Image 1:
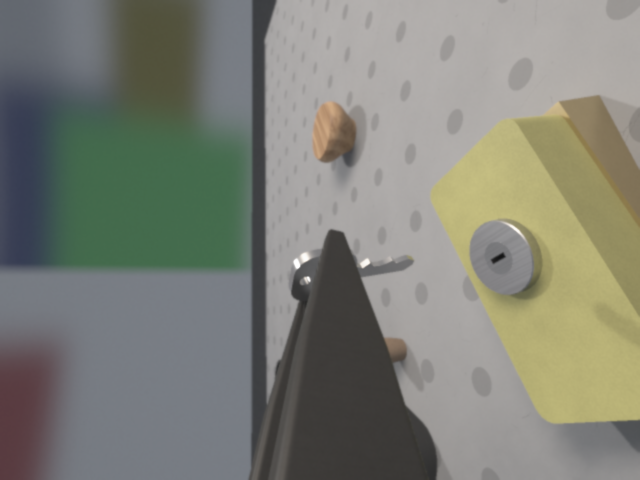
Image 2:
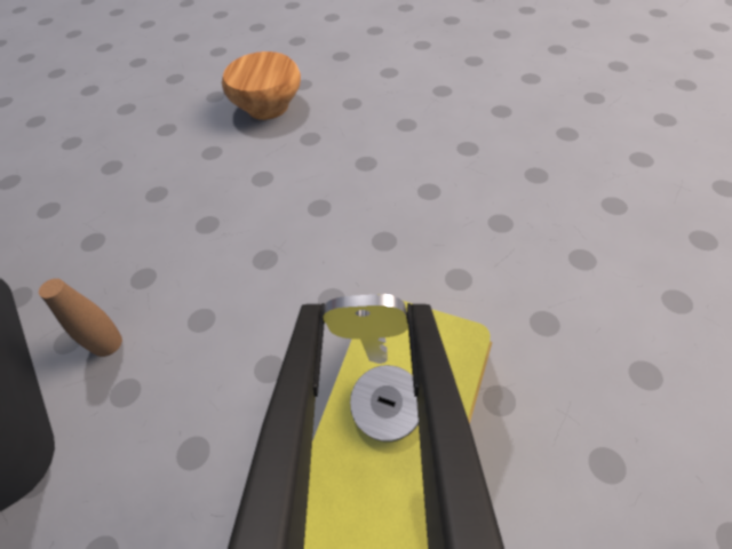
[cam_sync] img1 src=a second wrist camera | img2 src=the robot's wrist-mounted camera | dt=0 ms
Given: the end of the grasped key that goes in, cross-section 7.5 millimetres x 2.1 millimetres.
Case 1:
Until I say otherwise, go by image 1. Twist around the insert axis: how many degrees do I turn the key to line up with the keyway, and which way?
21°, clockwise

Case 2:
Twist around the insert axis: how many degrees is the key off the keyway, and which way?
21°, counterclockwise
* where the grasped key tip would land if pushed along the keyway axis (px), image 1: (487, 240)
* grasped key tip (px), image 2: (381, 360)

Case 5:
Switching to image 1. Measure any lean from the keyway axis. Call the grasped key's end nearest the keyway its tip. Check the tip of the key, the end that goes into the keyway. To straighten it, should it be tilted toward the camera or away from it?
Away from it

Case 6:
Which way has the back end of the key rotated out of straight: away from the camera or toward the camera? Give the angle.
Away from the camera, 3°

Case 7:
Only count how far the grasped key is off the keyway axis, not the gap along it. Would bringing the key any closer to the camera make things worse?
No

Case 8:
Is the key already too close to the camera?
No
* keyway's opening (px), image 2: (386, 401)
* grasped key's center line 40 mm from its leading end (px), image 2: (364, 312)
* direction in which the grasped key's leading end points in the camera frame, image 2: [0.14, 0.49, 0.86]
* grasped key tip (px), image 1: (412, 260)

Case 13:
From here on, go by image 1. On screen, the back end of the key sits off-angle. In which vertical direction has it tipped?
Up

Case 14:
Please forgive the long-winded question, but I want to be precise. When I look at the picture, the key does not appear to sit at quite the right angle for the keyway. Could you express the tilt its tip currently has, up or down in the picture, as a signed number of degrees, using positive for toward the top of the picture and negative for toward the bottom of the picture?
-5°
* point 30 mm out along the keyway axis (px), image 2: (377, 389)
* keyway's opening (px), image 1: (498, 258)
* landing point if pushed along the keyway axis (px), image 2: (392, 382)
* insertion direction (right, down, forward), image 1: [0.89, -0.19, 0.42]
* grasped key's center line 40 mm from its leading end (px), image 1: (311, 276)
